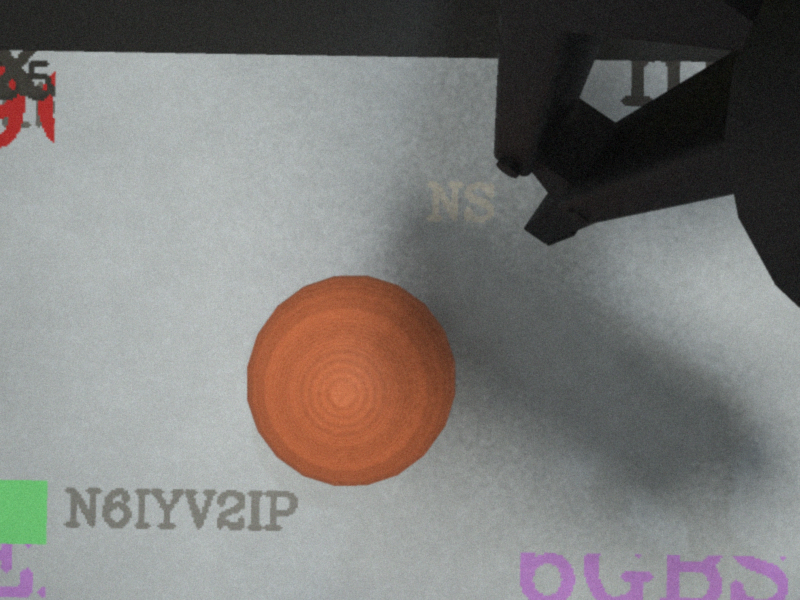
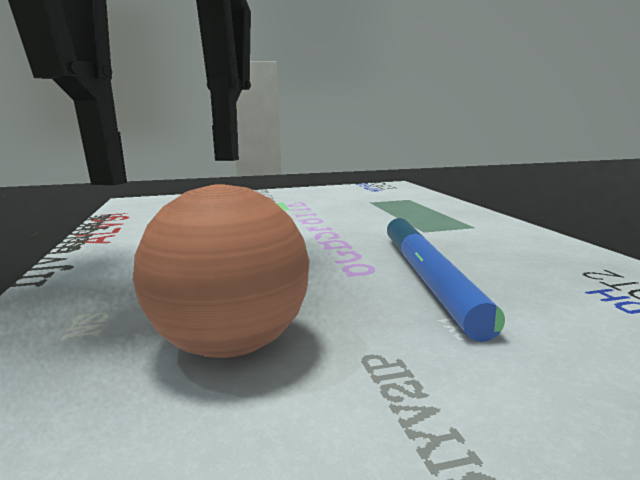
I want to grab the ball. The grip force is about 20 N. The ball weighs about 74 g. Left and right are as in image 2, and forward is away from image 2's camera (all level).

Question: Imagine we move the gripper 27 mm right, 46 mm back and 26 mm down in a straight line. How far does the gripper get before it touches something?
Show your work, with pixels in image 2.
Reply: Path of the gripper's tip: [178, 169] to [213, 239]
Height above the table: 58 mm to 32 mm
After 45 mm, a finger hits the ball at [148, 247].
Answer: About 45 mm
